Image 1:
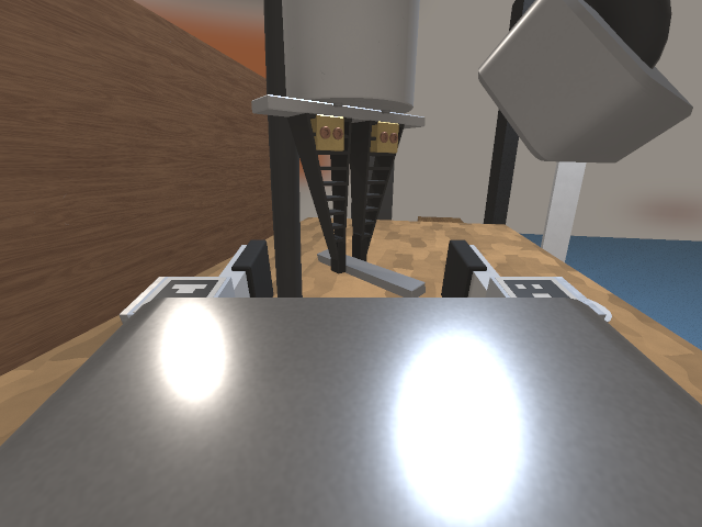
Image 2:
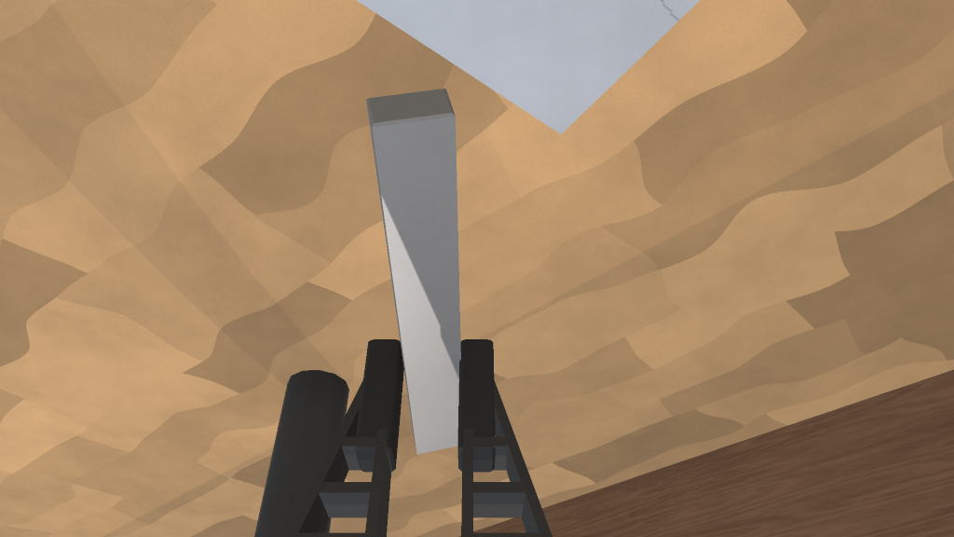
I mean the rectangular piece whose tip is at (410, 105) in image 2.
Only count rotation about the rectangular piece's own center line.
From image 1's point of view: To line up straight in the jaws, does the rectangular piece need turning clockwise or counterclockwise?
Clockwise
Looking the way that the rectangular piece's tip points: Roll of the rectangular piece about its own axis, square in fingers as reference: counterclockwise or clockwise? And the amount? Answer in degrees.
Clockwise, 12.9°
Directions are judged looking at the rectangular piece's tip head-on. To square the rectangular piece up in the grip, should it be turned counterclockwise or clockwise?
Clockwise
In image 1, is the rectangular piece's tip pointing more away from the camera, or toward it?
Toward
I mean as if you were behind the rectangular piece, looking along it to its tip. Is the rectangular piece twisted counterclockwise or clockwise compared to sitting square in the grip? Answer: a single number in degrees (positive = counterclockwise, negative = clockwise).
-12.9
